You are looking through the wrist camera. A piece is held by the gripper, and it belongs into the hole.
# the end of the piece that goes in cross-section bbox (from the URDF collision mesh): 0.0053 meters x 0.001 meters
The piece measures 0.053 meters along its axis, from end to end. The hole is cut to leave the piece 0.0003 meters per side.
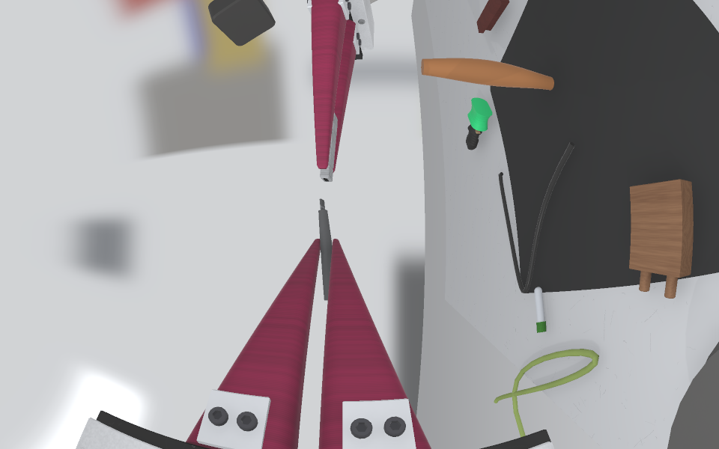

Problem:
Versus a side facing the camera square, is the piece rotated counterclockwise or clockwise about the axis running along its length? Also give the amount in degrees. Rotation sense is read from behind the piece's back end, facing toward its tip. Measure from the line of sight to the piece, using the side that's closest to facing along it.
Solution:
Unclear from this view: somewhere between 5° clockwise and 43° counterclockwise. A closer look or another angle would help.
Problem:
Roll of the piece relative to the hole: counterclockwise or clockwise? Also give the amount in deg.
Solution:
Unclear from this view: somewhere between 28° clockwise and 20° counterclockwise. I'd look again from closer, or from another side.
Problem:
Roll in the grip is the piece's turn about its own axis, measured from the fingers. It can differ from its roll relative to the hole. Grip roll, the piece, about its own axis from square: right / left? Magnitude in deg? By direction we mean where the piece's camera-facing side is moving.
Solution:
Unclear from this view: probably between 39° left and 9° right. I'd look again from closer, or from another side.
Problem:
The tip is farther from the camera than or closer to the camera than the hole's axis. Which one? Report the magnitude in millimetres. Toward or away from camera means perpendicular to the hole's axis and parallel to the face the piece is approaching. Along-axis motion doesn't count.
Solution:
closer, 2 mm
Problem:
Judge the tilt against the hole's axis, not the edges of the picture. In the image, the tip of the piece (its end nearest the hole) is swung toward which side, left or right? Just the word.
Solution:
left
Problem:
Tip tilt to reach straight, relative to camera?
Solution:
5° toward the camera.
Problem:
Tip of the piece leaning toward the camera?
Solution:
No
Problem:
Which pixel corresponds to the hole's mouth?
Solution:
[326, 179]
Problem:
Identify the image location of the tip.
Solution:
[321, 199]
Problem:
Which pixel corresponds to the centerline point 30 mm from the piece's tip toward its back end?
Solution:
[327, 255]
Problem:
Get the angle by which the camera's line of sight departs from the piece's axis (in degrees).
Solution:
74°
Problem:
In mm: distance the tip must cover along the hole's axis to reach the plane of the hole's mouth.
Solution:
12 mm
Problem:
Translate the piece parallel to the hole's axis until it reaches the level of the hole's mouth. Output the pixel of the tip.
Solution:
[323, 178]
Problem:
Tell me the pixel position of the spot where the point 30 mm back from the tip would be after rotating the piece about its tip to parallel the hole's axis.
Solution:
[317, 255]
